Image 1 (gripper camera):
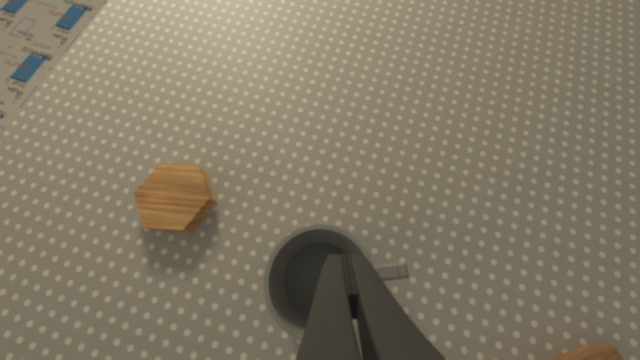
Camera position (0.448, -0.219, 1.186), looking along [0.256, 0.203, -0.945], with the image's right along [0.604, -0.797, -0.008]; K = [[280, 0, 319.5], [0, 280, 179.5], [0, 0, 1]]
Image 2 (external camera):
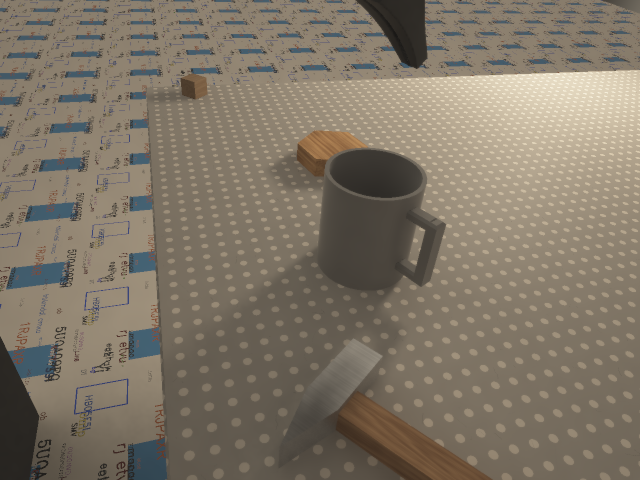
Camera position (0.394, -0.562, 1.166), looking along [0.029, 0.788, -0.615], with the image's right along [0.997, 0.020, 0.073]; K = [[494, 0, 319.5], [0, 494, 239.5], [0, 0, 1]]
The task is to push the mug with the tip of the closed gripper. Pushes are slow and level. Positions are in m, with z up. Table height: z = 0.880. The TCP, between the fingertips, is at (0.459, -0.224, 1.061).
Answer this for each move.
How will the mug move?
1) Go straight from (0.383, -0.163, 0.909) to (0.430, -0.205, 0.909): It slides along with almost no turn.
